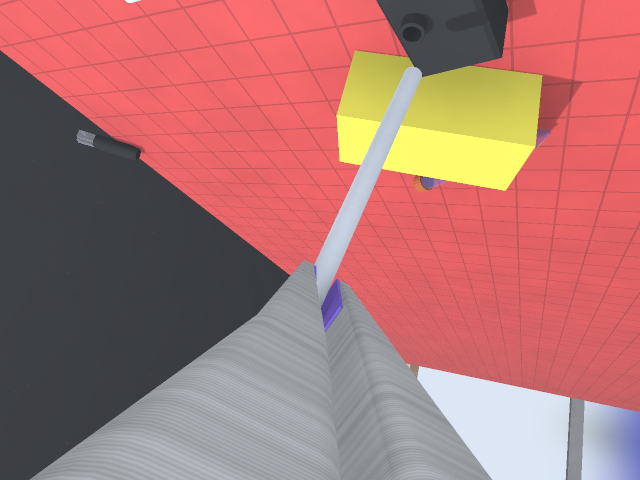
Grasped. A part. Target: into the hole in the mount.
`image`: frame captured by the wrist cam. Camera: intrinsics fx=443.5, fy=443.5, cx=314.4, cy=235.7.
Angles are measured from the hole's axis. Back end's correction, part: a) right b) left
a
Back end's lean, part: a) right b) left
b
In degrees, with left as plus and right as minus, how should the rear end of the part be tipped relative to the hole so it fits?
-8°
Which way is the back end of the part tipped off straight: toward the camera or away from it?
The back end is tipped toward the camera.
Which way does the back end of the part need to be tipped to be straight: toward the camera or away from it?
The back end needs to be tipped away from the camera.
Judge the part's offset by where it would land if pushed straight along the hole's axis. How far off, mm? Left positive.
-3.7 mm
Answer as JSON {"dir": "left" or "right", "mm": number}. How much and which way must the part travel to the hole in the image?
{"dir": "left", "mm": 3.7}
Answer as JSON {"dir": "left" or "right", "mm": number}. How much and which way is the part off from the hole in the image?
{"dir": "right", "mm": 3.7}
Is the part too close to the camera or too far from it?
Too close
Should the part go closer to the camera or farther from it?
Farther
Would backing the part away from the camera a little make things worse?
No
